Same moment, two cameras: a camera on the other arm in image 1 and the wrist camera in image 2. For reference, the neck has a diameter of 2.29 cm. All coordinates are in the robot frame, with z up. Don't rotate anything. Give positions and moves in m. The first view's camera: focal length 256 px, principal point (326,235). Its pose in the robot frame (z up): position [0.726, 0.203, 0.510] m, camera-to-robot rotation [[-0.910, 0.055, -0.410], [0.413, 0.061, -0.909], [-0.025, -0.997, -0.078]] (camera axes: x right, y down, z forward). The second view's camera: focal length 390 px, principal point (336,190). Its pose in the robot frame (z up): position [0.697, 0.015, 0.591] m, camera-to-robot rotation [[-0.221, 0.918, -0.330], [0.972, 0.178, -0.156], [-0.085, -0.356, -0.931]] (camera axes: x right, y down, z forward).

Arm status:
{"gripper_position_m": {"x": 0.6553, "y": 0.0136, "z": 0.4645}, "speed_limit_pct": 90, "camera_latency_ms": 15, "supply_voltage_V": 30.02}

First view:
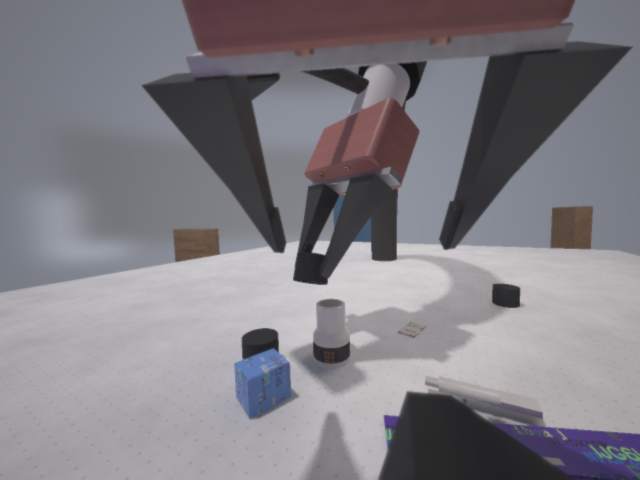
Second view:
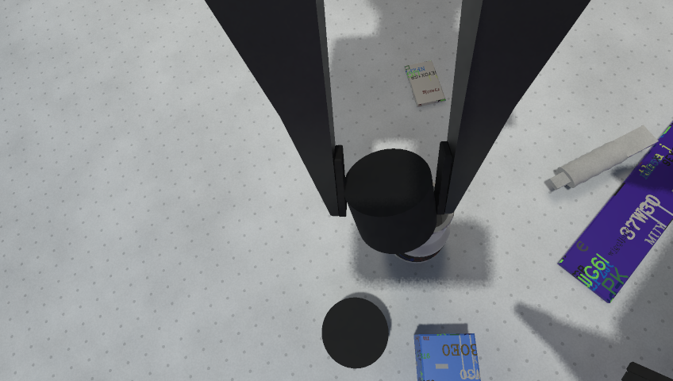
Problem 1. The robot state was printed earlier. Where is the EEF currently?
{"x": 0.6553, "y": 0.0136, "z": 0.4645}

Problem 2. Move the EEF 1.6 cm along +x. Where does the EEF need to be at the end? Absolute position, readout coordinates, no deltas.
{"x": 0.6713, "y": 0.0136, "z": 0.4645}

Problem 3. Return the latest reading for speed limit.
90%
